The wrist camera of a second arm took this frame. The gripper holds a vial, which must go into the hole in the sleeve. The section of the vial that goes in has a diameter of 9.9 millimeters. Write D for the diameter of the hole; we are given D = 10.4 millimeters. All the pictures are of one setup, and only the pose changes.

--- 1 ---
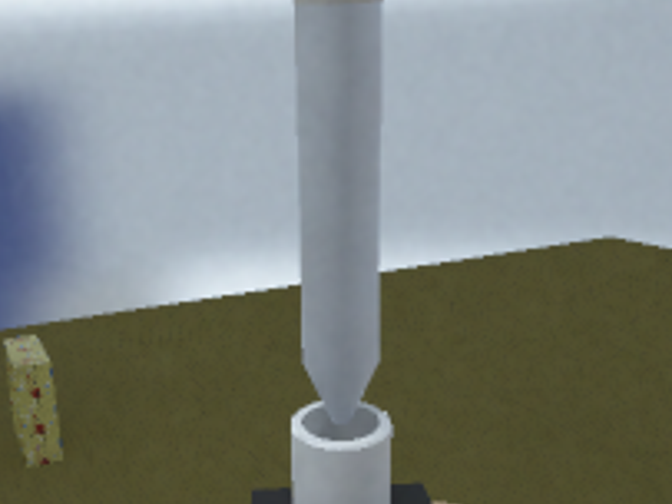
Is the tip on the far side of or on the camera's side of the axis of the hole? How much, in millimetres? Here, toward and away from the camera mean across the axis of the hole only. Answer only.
0.0 mm

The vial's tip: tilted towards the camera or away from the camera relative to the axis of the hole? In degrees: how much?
0°
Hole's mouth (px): (340, 421)
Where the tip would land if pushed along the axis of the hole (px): (340, 421)
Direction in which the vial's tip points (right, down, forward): [0.04, 0.93, 0.35]

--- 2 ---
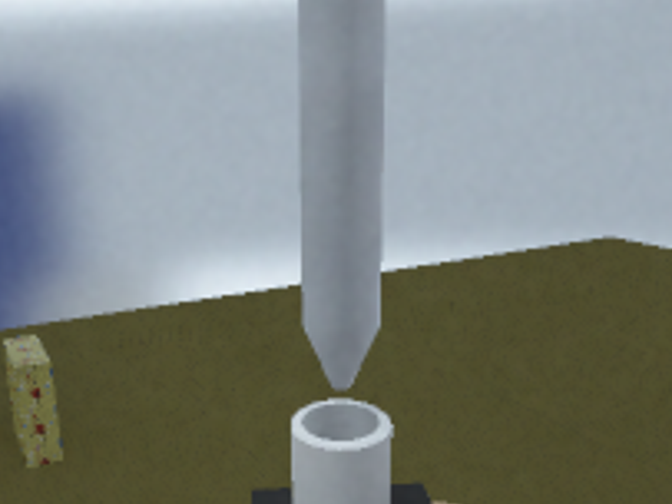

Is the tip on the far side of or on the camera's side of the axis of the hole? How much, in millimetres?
0.1 mm to the camera's side

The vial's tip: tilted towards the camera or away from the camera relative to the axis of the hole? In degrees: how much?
0°
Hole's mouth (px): (340, 421)
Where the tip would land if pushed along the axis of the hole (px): (341, 421)
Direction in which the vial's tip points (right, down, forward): [0.04, 0.93, 0.36]

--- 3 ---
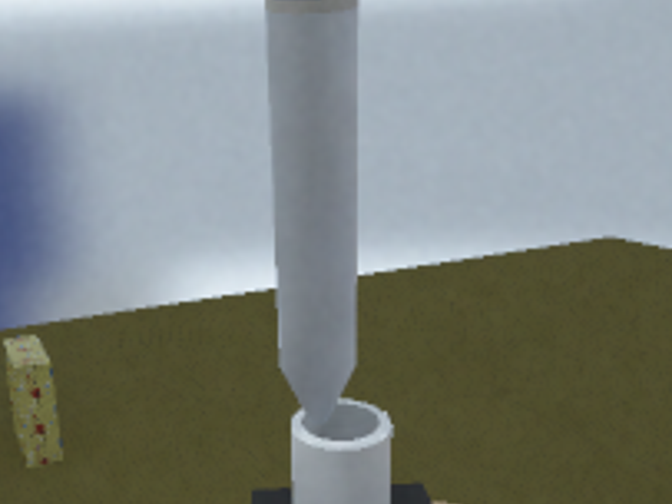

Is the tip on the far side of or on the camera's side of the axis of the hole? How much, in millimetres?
0.0 mm

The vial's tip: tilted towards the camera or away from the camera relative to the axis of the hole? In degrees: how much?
6° away
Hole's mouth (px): (340, 421)
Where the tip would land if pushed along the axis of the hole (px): (318, 421)
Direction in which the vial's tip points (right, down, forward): [0.05, 0.89, 0.45]

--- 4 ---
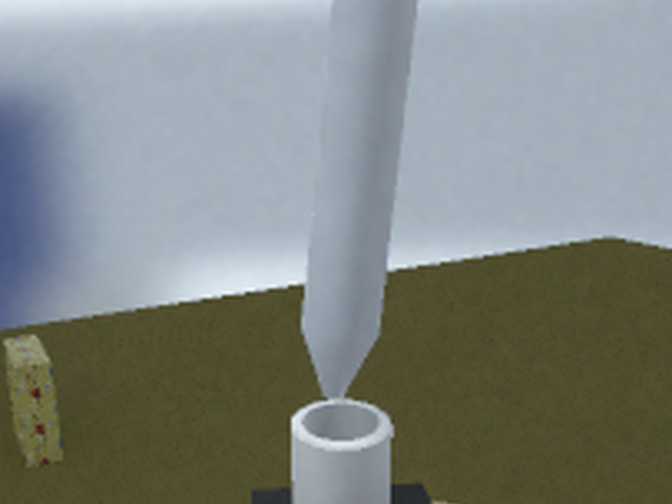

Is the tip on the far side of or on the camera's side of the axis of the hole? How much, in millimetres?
2.1 mm to the camera's side

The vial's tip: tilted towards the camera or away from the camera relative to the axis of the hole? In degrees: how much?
8° towards
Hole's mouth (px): (340, 421)
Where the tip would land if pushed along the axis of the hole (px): (333, 429)
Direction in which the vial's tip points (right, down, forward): [-0.08, 0.97, 0.23]

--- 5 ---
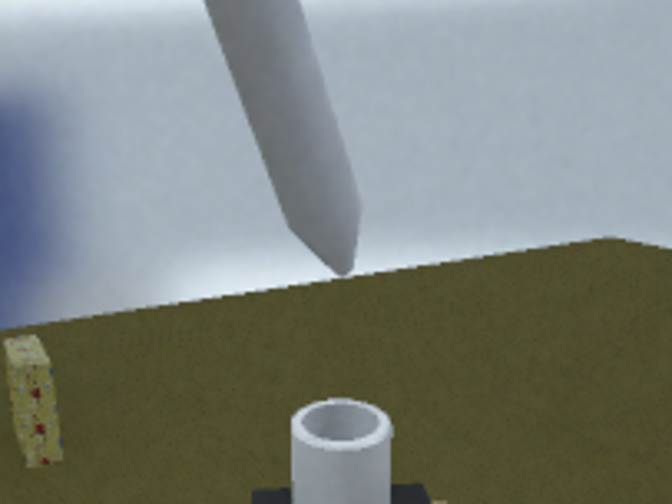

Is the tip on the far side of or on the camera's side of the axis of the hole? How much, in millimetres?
5.2 mm to the far side

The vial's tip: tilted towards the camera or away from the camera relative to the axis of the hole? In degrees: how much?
14° away
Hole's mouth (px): (340, 421)
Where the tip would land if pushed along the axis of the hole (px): (344, 403)
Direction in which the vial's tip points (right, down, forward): [0.33, 0.78, 0.52]

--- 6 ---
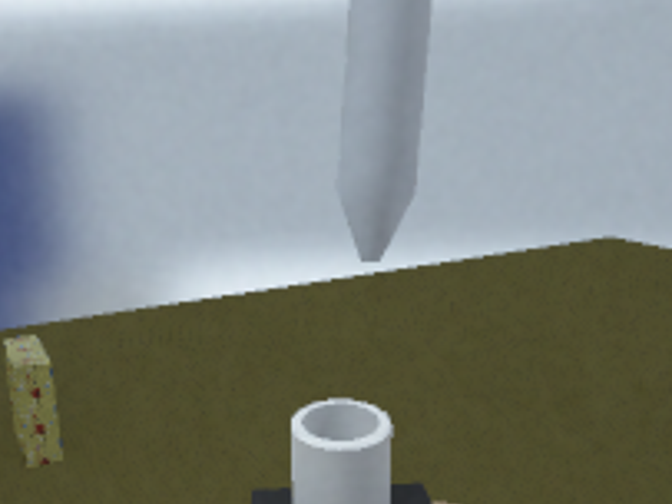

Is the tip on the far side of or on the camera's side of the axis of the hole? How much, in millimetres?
2.9 mm to the far side

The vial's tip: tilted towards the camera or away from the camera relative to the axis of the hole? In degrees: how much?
9° towards
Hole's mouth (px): (340, 421)
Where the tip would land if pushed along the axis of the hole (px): (369, 411)
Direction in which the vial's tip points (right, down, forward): [-0.05, 0.98, 0.21]
